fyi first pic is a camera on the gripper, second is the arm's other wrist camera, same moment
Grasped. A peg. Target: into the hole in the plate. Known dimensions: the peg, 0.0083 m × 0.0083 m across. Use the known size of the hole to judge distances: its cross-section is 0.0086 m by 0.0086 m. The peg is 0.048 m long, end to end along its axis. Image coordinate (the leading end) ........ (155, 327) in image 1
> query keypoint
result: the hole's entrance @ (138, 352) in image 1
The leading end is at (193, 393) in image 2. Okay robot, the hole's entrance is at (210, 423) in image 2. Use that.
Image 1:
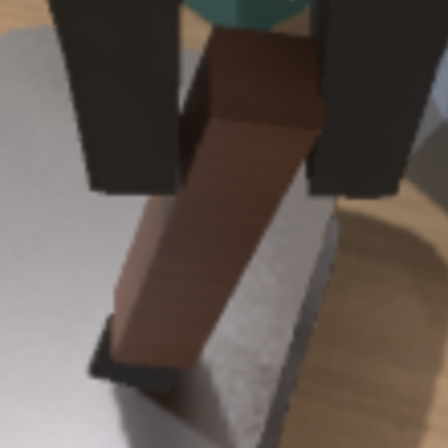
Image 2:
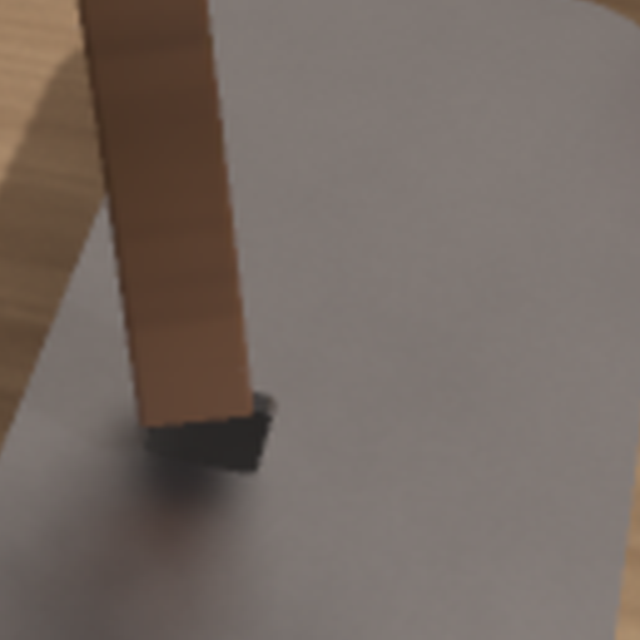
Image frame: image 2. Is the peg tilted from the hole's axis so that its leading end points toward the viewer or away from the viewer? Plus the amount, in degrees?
14° toward

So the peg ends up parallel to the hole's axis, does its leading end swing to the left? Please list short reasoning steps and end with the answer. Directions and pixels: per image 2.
Leading end at (193, 393)
20 mm back along its center line: (161, 139)
If it were straight, that would be at (214, 177)
The difference has a component of 58.4 px to the left
At about 15.08 px/mm, that's 58.4 / 15.08 = 3.9 mm
Its top leans asin(3.9 / 20) = 11° that way, so its leading end points to the right
So: Yes

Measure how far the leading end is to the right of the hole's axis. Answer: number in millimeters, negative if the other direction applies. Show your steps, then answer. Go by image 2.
Leading end at (193, 393), hole at (210, 423)
Gap along the axis ≈ 3.6 mm
Pushed straight in, it lands at (189, 427)
Its miss has a component of 20.4 px to the left
Scale that way ≈ 13.6 px/mm
Offset = 20.4 / 13.6 = 1.5 mm
So: -1.5

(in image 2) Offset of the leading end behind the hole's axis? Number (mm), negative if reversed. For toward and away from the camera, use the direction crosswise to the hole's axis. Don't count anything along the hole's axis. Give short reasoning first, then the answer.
Image 2: leading end at (193, 393), hole at (210, 423)
Image 1: leading end at (155, 327), hole at (138, 352)
Let g be the gap along the axis, d the offset away from image 2's camera, and s the offset to the right in image 2
s ≈ -1.5 mm
In image 2 it looks 2.1 mm out along the axis: 0.71 g + 0.71 d = 2.1
In image 1 it looks 2.5 mm out along the axis: 0.62 g - 0.78 d + 0.11 s = 2.5
Solving: g = 3.6 mm, d = -0.6 mm
So: -0.6

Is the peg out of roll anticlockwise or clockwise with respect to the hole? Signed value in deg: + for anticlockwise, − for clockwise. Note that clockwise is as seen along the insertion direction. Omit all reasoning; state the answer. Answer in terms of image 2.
+16

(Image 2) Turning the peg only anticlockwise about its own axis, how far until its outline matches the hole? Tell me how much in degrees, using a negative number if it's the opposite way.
-16

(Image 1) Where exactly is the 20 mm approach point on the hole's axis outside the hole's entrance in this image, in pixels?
(139, 218)

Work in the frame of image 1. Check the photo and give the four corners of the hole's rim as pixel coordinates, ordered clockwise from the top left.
(109, 311), (192, 330), (168, 395), (84, 376)

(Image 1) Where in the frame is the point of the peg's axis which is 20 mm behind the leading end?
(194, 238)

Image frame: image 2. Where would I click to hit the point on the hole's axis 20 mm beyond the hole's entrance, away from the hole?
(233, 215)

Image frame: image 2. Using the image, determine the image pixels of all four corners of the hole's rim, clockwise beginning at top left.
(167, 373), (278, 397), (255, 476), (140, 451)

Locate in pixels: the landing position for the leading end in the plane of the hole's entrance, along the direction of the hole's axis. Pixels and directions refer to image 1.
(154, 349)

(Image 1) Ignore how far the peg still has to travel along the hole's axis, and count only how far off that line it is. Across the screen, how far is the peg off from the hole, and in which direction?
1.6 mm to the right

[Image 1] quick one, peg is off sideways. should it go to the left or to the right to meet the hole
to the left
